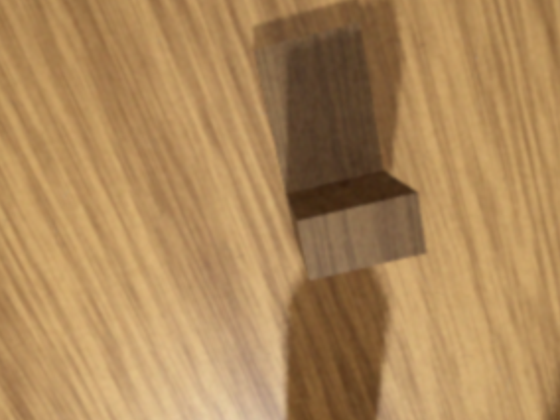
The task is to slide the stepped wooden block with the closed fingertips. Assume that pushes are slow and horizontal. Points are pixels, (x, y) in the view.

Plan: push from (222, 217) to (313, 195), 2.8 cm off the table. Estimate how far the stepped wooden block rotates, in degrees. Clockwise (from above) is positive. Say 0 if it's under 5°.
0
